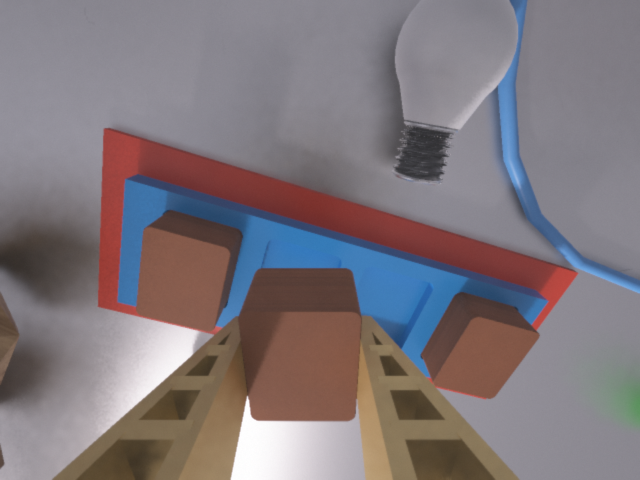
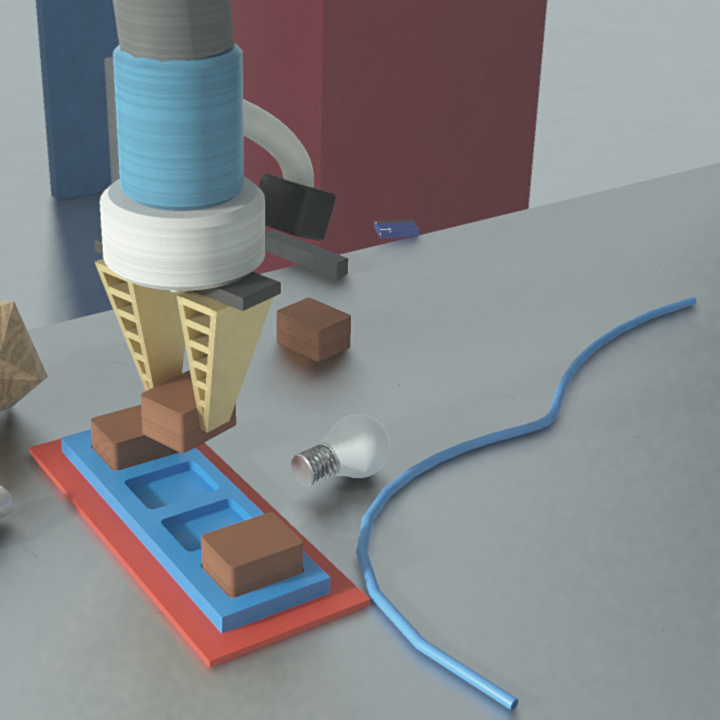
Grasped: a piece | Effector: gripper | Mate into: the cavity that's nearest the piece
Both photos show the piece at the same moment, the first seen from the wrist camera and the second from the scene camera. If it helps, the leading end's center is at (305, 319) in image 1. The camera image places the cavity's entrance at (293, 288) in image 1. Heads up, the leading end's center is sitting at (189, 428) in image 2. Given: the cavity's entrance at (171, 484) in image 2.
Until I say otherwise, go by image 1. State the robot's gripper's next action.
Twist the piece 17° clockwise, as seen from its back end. Move the piece 5 mm to the left and 8 mm away from the viewer. Then guide it straight in.
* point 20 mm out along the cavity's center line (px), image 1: (289, 319)
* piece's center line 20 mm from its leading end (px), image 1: (301, 370)
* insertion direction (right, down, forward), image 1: [0.00, -0.41, 0.91]
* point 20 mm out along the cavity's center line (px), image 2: (170, 448)
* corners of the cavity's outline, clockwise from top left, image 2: (122, 481), (192, 459), (221, 487), (149, 510)
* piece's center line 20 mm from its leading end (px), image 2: (188, 391)
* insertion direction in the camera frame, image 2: [-0.03, 0.89, 0.46]
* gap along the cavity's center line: 30 mm
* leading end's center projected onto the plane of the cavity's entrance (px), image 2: (191, 482)
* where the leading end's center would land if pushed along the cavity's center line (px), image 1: (308, 272)
